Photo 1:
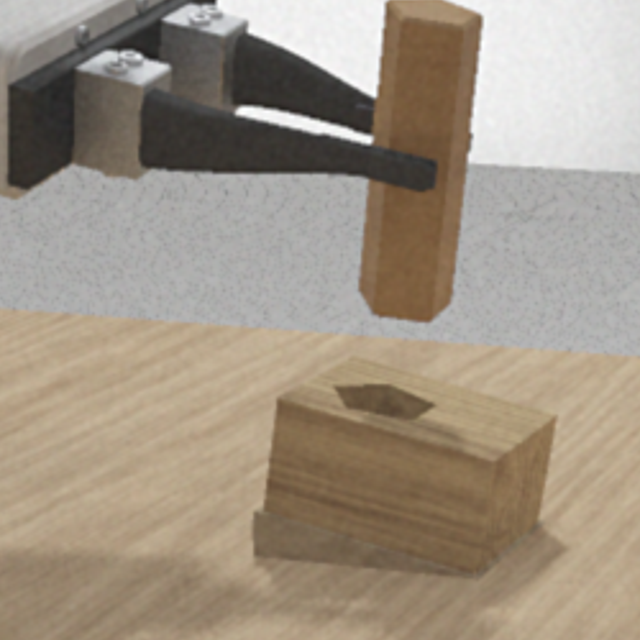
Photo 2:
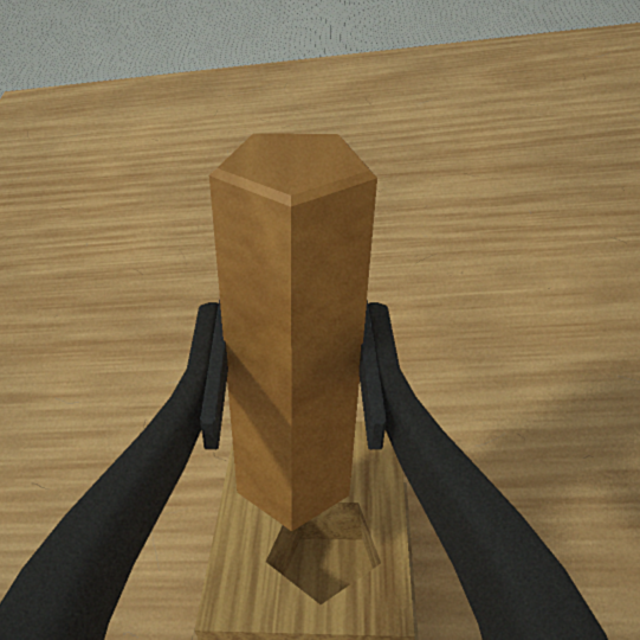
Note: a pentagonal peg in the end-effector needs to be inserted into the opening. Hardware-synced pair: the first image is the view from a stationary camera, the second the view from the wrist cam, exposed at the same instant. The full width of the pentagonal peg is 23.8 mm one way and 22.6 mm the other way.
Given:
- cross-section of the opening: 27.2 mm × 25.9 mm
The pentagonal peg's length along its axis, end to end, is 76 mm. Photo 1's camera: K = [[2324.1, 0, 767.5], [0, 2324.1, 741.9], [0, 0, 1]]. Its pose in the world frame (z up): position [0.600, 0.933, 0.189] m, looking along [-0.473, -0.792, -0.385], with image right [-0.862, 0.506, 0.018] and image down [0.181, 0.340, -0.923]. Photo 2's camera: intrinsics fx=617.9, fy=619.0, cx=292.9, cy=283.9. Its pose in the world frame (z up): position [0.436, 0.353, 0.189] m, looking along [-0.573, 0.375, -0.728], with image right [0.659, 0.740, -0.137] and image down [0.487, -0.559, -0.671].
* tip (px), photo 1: (403, 305)
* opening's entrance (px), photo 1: (383, 400)
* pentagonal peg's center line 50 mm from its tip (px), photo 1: (423, 114)
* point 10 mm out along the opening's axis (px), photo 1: (389, 363)
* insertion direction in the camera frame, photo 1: [-0.21, 0.88, 0.42]
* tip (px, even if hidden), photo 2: (293, 481)
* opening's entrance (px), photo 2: (323, 544)
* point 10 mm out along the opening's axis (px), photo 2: (319, 520)
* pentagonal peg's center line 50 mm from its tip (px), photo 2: (293, 299)
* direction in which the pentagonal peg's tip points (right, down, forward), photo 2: [0.00, 0.81, 0.59]
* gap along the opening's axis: 24.5 mm
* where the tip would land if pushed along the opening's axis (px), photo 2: (306, 544)
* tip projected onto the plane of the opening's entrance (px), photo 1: (390, 396)
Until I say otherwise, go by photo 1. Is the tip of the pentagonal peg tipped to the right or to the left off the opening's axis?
right
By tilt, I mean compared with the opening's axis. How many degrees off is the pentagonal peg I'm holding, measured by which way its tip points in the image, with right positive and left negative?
2°
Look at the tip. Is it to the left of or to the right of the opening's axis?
right
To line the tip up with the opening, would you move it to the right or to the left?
left
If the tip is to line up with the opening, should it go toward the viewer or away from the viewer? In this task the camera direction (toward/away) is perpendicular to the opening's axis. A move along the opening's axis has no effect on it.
toward
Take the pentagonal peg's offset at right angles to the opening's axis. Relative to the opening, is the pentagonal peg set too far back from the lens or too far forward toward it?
Too far back from the lens, 3.9 mm.
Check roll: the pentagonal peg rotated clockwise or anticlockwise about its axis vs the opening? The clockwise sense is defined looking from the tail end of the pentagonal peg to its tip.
anticlockwise
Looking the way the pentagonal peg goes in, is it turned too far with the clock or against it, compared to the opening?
Against it
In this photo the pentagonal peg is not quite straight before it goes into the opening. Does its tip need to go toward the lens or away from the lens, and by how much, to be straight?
Toward the lens, 7°
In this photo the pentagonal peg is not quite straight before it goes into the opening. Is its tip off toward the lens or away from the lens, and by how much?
Away from the lens, 7°
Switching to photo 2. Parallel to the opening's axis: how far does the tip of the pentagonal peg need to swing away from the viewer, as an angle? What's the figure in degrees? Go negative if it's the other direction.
-1
